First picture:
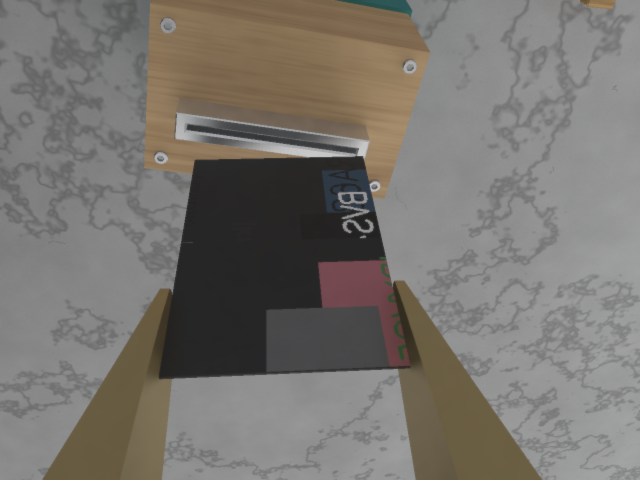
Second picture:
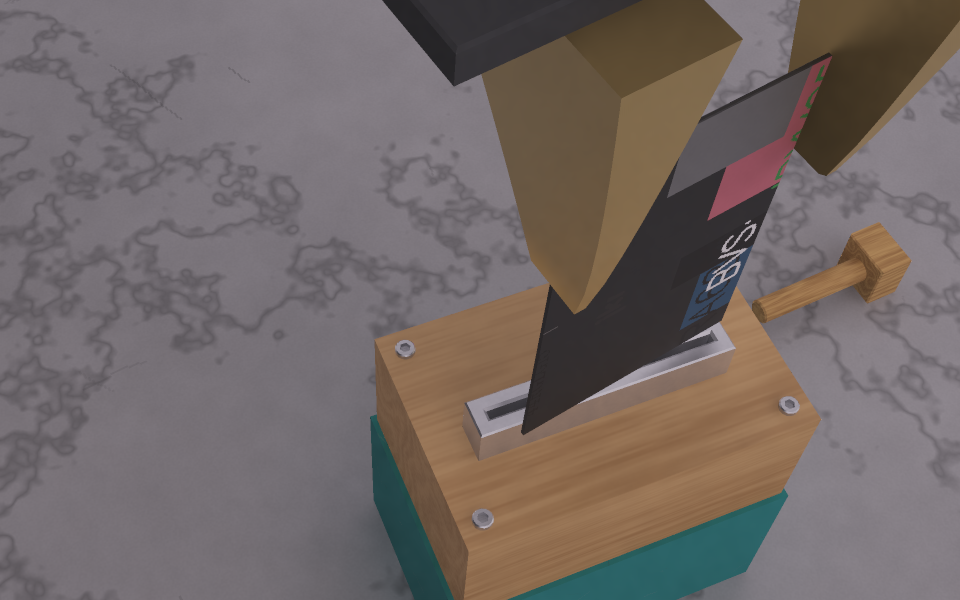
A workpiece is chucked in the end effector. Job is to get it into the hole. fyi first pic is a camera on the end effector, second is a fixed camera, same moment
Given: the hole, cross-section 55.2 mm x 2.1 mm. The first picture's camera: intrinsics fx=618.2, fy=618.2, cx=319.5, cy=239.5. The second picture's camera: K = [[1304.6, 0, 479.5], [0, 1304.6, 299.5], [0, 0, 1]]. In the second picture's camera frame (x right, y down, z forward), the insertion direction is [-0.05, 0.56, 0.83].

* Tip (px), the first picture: (279, 158)
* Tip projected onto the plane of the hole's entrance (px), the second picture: (621, 384)

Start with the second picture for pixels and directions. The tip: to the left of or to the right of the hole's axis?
Right

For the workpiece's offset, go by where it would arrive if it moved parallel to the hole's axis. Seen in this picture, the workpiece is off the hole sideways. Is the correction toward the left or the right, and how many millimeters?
Toward the left, 4.5 mm
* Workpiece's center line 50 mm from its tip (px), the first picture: (282, 261)

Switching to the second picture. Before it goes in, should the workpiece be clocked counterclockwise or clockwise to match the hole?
clockwise

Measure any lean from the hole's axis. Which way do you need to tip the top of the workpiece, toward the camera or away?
away
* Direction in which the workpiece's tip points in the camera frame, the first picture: [-0.07, -0.64, 0.77]

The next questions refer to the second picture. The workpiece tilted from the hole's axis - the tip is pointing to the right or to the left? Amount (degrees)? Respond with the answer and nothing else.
Left, 1°
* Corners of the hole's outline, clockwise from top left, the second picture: (487, 409), (709, 332), (713, 340), (491, 417)

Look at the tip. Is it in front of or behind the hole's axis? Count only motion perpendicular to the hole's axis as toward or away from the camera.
In front

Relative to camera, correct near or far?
Far
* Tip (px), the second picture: (624, 375)
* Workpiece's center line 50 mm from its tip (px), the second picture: (666, 243)
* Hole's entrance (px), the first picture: (273, 140)
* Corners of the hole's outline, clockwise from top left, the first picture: (187, 125), (355, 149), (354, 154), (187, 131)
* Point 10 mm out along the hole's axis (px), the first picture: (274, 156)
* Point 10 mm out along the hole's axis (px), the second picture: (609, 349)
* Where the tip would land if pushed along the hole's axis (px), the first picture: (279, 152)
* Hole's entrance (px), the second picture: (603, 374)
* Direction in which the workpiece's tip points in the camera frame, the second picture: [-0.06, 0.53, 0.84]

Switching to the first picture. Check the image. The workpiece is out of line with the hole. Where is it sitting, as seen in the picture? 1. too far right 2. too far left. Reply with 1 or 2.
1

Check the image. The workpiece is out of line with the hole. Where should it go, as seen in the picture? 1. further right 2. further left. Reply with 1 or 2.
2
